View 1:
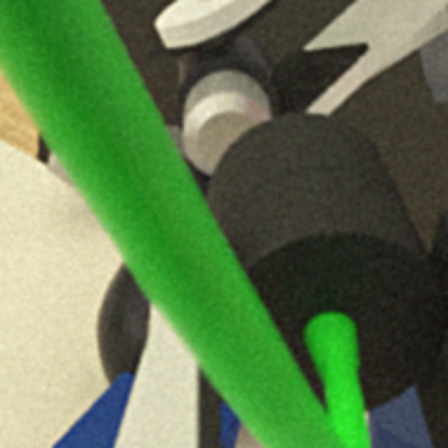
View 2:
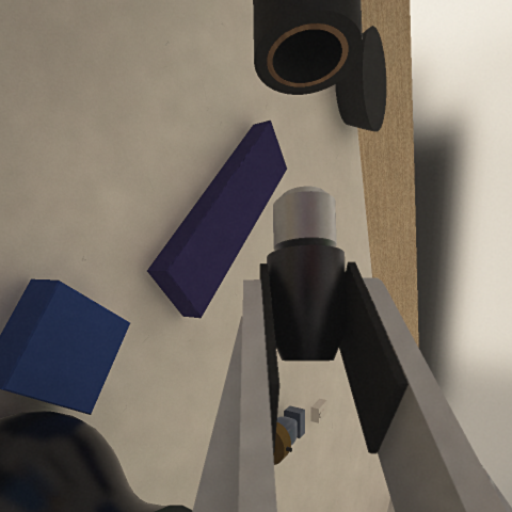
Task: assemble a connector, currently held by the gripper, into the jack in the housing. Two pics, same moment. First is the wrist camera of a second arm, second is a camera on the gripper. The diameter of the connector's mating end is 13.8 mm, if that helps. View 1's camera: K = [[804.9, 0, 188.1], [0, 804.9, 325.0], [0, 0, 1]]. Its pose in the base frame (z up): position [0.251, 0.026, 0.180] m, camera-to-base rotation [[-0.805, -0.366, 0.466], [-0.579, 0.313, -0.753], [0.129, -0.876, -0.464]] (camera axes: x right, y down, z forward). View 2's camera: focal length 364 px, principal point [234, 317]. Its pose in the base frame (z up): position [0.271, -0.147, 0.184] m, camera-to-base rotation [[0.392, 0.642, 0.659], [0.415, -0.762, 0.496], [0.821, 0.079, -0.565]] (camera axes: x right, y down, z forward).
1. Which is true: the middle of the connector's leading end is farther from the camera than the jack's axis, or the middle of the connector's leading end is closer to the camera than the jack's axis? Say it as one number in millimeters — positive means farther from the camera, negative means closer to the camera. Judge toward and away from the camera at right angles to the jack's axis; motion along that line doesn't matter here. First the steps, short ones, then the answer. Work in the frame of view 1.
View 1: tip at [228, 142], jack at [297, 199]
View 2: tip at [303, 195], jack at [306, 58]
Let g be the gap along the axis, d the offset away from view 1's camera, and s the offset to the right in view 1
s ≈ -7.9 mm
In view 1 it looks 11.1 mm out along the axis: 0.46 g - 0.88 d - 0.07 s = 11.1
In view 2 it looks 25.4 mm out along the axis: 0.77 g + 0.03 d - 0.63 s = 25.4
Solving: g = 26.5 mm, d = 1.8 mm
Final answer: 1.8
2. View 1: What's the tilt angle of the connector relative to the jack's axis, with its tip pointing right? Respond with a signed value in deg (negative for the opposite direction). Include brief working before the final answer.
Tip at [228, 142]
30 mm back along its center line: [225, 76]
If it were straight, that would be at [221, 76]
The difference has a component of 3.5 px right
At about 5.52 px/mm, that's 3.5 / 5.52 = 0.6 mm
Its tail end leans asin(0.6 / 30) = 1° that way, so its tip points left
Final answer: -1
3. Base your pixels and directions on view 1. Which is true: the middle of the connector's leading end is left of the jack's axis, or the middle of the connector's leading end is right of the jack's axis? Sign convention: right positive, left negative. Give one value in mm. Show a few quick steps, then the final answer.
Tip at [228, 142], jack at [297, 199]
Gap along the axis ≈ 26.3 mm
Pushed straight in, it lands at [236, 225]
Its miss has a component of 64.4 px left
Scale that way ≈ 8.13 px/mm
Offset = 64.4 / 8.13 = 7.9 mm
Final answer: -7.9
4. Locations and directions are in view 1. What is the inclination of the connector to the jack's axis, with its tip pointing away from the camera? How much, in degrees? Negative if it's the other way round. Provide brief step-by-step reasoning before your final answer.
Tip at [228, 142]
30 mm back along its center line: [225, 76]
If it were straight, that would be at [221, 76]
The difference has a component of 0.1 px farther from the camera
At about 5.43 px/mm, that's 0.1 / 5.43 = 0.0 mm
Its tail end leans asin(0.0 / 30) = 0° that way
Final answer: 0
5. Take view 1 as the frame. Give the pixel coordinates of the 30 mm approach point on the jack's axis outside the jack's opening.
[275, 110]
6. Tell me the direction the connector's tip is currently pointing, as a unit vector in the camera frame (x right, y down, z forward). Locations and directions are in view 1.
[-0.02, 0.58, -0.81]
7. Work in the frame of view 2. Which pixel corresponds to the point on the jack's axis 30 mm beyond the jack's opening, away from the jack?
[310, 197]
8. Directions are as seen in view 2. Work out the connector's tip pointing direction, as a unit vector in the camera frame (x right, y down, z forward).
[0.00, -1.00, 0.10]
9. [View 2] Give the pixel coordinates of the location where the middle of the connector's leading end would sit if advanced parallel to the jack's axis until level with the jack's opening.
[300, 86]
